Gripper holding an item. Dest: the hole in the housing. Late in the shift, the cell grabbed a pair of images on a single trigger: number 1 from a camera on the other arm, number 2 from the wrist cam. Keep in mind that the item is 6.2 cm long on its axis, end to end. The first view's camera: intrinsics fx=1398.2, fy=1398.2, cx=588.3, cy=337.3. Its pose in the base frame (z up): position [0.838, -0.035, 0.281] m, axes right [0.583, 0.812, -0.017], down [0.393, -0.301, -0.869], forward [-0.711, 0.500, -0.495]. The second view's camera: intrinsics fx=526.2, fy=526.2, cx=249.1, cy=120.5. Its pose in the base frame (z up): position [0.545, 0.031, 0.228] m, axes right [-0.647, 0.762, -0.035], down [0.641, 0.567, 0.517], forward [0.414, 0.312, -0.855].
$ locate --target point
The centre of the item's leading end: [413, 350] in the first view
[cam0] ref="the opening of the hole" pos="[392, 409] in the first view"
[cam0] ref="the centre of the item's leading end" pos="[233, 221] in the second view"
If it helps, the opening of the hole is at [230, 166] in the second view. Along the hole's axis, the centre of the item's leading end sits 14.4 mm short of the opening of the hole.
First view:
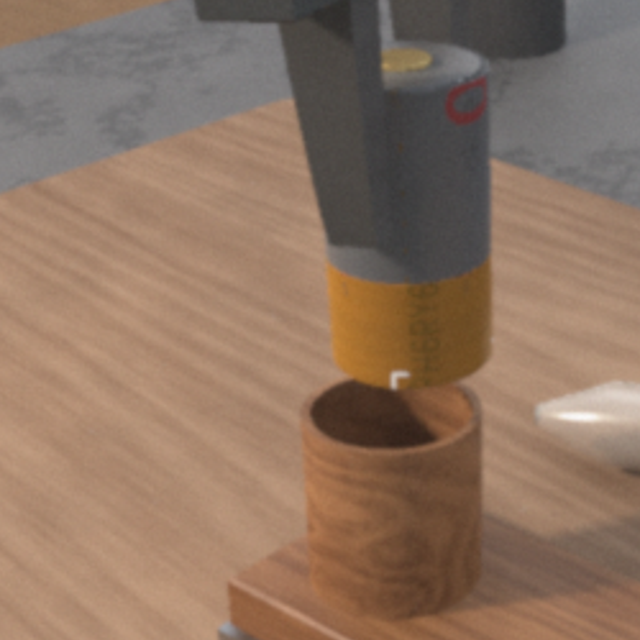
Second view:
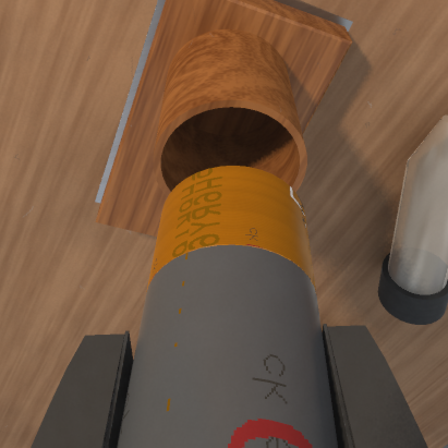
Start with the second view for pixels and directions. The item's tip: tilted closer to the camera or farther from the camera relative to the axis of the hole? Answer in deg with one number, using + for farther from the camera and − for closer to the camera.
0
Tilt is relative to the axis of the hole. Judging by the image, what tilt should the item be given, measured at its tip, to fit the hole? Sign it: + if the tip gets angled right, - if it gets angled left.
-2°
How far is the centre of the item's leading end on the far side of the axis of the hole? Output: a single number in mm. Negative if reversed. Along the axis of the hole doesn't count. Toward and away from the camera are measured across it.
4.9
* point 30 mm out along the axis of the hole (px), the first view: [388, 278]
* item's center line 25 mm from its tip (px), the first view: [408, 240]
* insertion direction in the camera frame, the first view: [-0.04, 0.90, 0.43]
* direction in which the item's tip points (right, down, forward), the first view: [-0.02, 0.89, 0.46]
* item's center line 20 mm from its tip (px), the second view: [231, 292]
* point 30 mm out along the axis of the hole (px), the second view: [233, 258]
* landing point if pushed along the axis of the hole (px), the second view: [232, 181]
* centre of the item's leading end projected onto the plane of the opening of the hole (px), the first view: [414, 411]
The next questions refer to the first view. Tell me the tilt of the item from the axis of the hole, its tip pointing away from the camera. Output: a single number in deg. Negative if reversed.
2
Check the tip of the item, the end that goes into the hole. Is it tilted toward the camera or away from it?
Away from it
